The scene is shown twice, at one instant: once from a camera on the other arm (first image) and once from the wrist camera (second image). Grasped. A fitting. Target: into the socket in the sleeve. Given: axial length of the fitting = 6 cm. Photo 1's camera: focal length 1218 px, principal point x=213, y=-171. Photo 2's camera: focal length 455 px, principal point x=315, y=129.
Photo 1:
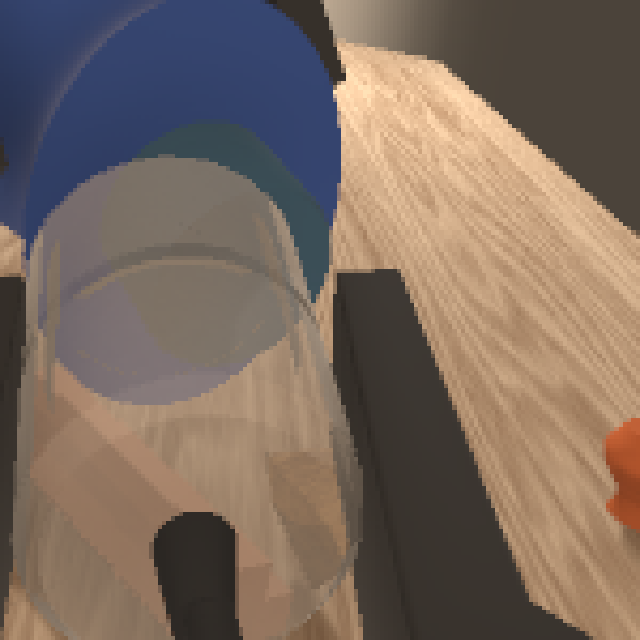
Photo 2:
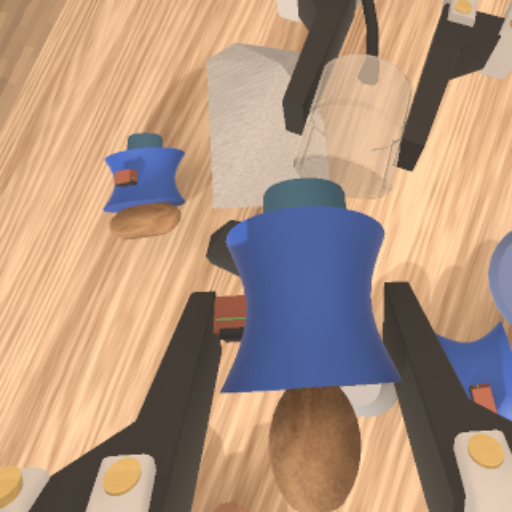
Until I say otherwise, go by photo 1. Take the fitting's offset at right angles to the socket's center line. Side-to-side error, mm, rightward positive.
8 mm
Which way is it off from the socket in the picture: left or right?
Right
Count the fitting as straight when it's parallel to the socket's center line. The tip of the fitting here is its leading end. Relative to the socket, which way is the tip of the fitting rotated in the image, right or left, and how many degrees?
Right, 18.1 degrees
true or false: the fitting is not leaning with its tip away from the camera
false
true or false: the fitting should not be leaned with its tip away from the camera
true
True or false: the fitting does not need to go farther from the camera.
True
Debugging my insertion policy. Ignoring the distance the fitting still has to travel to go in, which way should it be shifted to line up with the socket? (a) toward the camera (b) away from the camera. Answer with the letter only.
a
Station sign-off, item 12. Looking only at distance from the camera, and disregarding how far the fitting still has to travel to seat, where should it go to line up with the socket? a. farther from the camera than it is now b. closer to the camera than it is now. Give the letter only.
b
